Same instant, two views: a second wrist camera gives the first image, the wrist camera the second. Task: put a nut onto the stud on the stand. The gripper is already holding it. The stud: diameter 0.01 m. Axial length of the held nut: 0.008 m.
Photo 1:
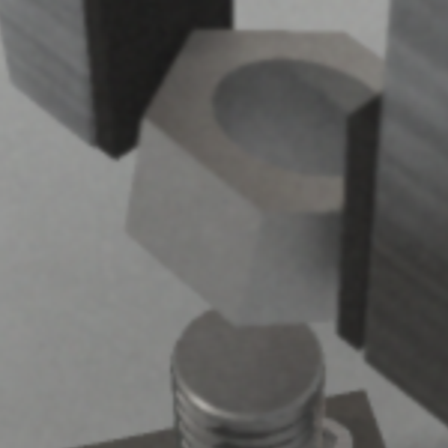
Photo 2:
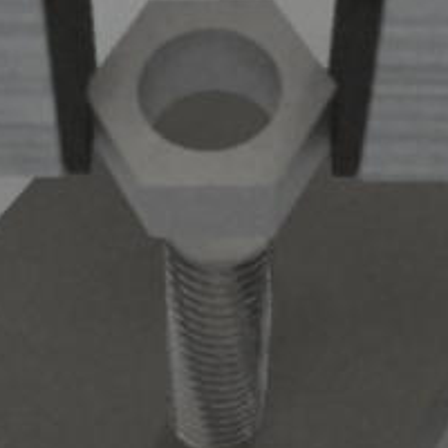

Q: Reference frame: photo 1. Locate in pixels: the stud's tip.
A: (248, 356)
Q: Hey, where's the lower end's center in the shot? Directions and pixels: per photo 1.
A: (277, 230)
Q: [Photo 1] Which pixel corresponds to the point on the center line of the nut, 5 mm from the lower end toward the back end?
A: (293, 164)
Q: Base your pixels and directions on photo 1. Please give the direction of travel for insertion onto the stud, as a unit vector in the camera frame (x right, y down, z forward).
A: [-0.01, 0.65, 0.76]
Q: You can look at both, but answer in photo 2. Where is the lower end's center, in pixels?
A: (213, 146)
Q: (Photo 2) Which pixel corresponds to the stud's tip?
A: (220, 218)
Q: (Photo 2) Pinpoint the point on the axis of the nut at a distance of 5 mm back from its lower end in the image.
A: (211, 113)
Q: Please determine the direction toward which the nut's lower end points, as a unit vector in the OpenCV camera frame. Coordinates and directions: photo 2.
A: [0.03, 0.47, 0.88]
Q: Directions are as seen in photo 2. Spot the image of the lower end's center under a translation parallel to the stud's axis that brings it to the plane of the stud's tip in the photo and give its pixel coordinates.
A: (212, 234)
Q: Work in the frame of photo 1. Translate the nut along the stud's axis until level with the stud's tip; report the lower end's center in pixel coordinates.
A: (276, 347)
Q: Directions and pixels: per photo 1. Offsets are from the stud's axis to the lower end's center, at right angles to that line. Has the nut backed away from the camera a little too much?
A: Yes
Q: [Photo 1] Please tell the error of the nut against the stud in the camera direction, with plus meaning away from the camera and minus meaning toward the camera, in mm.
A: +0.7 mm
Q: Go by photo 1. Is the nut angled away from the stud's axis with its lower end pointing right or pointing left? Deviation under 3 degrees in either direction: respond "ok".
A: Left
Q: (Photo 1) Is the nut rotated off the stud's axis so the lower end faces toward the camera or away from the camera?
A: Toward
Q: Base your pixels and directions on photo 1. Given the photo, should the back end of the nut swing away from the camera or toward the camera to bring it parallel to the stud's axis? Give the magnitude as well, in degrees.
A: Toward, 7 degrees
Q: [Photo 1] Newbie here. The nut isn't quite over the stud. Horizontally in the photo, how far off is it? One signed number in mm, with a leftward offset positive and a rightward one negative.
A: -1.8 mm
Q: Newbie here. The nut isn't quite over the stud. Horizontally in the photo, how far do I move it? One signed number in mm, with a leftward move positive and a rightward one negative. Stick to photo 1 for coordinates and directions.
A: +1.8 mm
